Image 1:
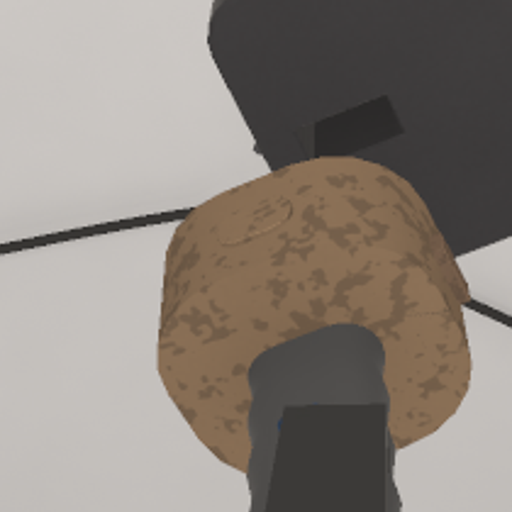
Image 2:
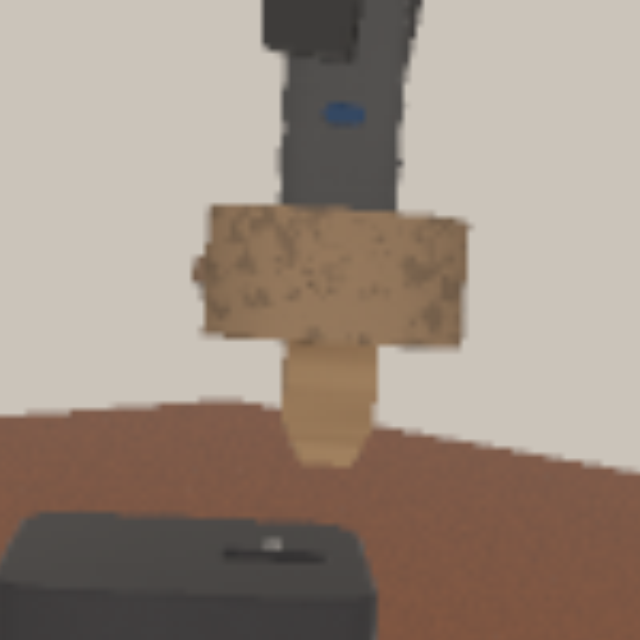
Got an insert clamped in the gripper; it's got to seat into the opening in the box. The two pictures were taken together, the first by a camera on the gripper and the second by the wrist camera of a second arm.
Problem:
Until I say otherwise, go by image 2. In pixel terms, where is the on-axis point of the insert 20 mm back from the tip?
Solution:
[333, 293]
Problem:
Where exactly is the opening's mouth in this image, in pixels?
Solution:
[273, 555]
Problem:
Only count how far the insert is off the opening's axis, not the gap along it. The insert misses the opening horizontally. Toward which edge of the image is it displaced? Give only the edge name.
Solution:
right
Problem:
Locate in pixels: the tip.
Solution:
[325, 464]
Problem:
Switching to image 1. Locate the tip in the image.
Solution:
[308, 196]
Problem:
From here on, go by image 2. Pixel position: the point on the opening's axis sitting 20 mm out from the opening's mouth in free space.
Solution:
[281, 388]
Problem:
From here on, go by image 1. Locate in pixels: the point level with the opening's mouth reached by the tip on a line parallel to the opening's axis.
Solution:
[309, 149]
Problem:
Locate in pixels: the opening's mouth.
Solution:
[349, 132]
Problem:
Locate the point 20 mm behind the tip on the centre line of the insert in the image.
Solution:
[314, 310]
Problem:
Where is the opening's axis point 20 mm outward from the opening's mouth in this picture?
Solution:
[352, 219]
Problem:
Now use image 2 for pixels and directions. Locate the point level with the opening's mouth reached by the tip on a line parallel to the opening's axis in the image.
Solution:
[320, 557]
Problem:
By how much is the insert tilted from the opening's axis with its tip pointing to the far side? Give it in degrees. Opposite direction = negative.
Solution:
-6
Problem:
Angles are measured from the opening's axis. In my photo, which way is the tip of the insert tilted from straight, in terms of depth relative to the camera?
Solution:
Toward the camera
